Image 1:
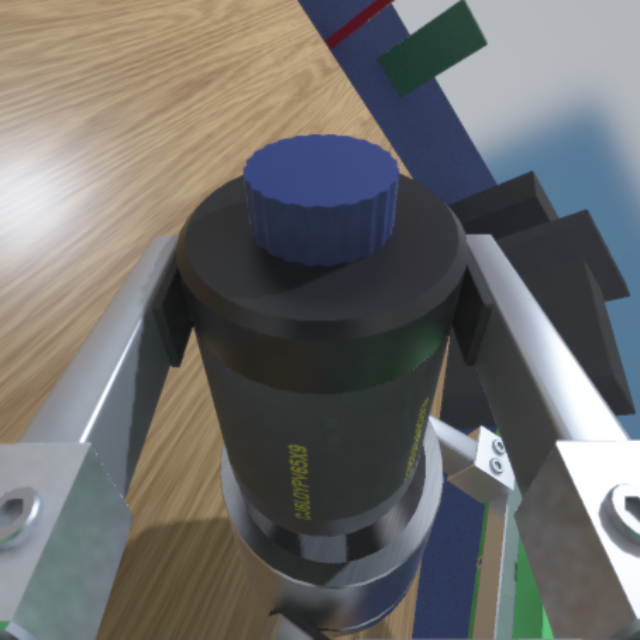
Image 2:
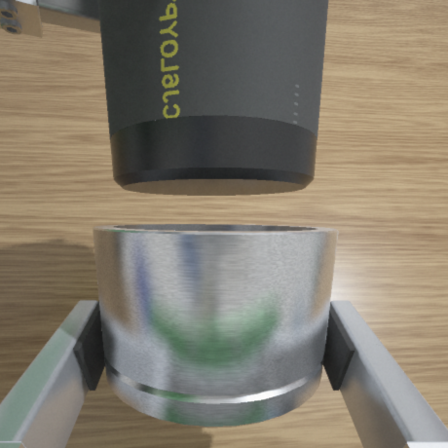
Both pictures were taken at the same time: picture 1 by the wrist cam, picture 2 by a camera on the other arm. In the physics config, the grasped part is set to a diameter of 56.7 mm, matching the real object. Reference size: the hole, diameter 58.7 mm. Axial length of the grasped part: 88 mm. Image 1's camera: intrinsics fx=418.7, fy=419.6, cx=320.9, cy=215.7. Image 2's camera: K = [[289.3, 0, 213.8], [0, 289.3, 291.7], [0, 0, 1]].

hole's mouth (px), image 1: [330, 447]
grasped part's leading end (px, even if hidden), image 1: [323, 426]
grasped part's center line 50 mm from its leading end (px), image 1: [322, 310]
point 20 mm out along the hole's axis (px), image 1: [331, 410]
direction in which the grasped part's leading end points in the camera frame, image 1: [0.01, 0.83, 0.56]
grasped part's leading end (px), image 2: [213, 189]
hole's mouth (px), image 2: [215, 226]
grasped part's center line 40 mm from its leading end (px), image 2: [213, 29]
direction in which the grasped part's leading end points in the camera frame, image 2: [0.00, 0.97, 0.25]
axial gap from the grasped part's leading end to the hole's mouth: 10.7 mm
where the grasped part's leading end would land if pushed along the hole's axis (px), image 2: [213, 226]
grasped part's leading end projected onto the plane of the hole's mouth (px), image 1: [323, 445]
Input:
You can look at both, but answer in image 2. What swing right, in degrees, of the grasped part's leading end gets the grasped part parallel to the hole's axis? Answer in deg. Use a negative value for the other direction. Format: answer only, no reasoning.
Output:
-1
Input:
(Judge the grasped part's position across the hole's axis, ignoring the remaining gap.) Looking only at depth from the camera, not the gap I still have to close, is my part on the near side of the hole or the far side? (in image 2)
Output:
It's on the far side.
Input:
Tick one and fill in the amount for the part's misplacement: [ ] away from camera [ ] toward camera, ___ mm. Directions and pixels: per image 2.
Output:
Away from camera, 2.2 mm
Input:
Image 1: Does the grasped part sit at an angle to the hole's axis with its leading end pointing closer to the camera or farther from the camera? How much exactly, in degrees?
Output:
farther, 1 deg
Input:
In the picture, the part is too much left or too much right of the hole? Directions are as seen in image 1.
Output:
Too much left
